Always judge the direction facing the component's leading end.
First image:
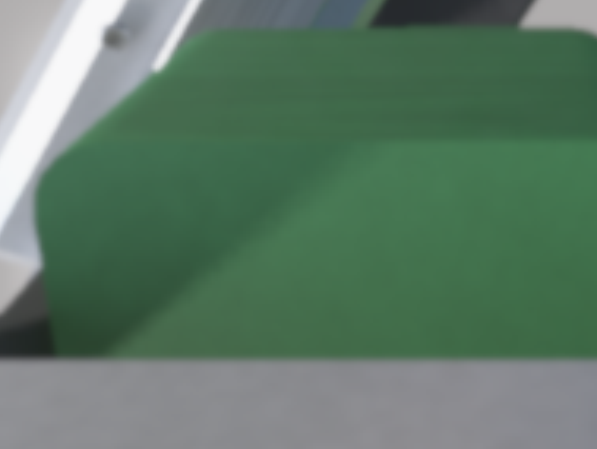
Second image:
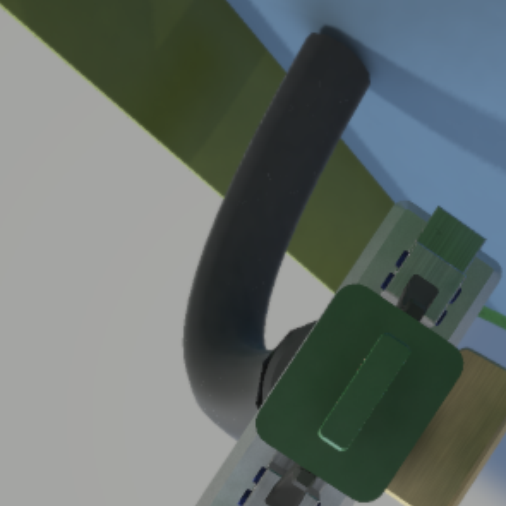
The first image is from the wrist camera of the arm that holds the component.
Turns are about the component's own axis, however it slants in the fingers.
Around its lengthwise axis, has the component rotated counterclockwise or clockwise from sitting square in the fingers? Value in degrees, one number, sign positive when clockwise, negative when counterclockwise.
0

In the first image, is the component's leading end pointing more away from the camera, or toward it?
away
